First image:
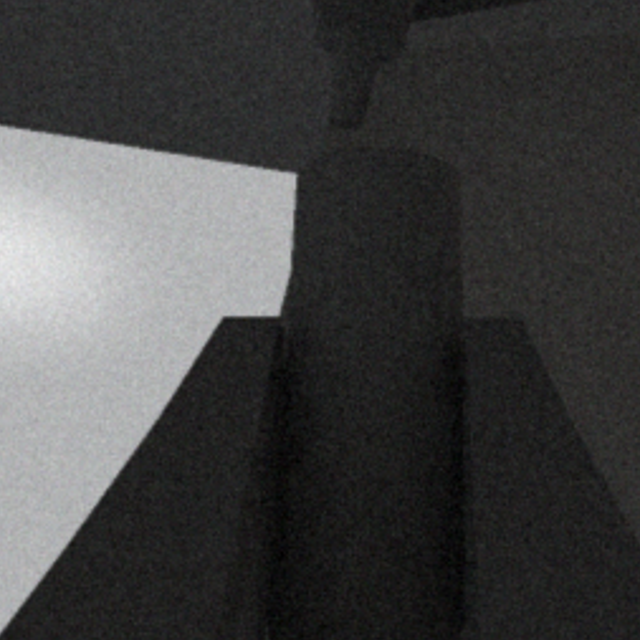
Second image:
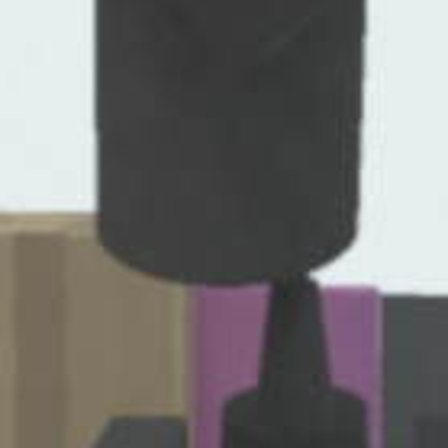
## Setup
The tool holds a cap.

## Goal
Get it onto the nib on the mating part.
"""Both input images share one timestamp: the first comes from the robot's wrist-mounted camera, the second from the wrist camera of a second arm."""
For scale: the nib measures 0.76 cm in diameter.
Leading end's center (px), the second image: (227, 231)
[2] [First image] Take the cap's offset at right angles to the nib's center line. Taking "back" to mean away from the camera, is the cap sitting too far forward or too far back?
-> too far back
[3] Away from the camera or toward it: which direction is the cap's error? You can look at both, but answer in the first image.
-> Away from the camera.
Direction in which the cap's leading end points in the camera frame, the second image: [-0.03, 0.97, 0.23]
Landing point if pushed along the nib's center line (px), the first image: (385, 137)
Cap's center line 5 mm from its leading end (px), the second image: (229, 127)
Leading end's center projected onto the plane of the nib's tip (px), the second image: (228, 294)
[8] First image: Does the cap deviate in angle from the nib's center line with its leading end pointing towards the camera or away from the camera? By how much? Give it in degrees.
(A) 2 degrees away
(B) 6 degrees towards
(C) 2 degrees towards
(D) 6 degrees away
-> D
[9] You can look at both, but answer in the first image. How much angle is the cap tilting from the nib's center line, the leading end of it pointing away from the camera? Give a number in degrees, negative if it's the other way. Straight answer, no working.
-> 6
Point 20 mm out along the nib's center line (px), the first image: (293, 422)
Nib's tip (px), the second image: (294, 281)
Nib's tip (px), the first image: (345, 123)
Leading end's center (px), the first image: (379, 176)
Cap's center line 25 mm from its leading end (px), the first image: (368, 568)
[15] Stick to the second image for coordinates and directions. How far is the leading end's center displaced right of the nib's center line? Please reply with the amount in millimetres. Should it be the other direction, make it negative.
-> -3.0
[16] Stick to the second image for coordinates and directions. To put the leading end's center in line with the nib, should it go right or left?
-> Right
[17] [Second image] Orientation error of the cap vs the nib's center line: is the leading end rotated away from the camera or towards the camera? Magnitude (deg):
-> Away, 9 degrees
